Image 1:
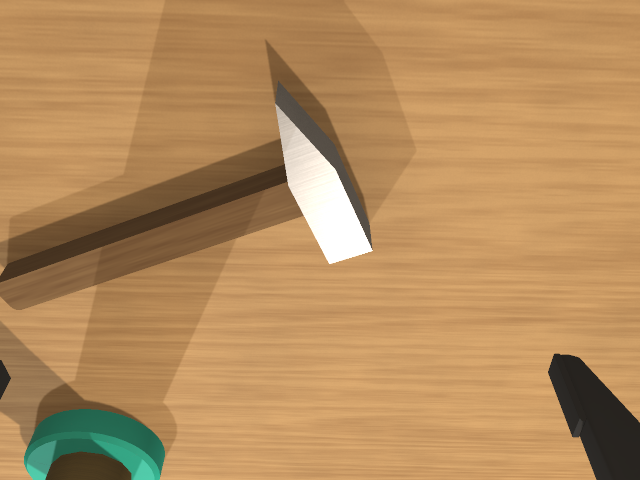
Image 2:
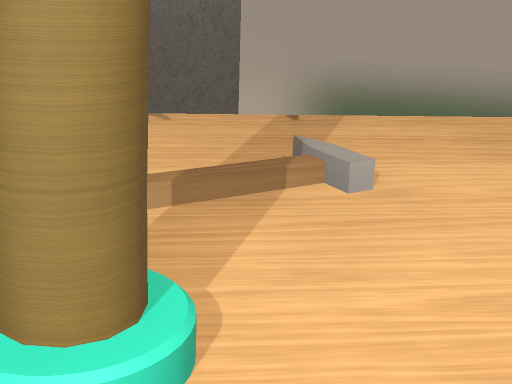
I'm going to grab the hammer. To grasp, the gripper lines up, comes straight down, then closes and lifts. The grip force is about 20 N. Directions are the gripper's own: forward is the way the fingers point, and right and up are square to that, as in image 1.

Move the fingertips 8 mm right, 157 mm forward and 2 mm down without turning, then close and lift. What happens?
The fingers miss it, and close on air.

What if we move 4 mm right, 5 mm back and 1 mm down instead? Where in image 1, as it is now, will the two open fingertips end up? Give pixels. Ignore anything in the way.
[20, 394] and [581, 388]

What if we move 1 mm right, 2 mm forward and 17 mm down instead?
[42, 411] and [537, 406]
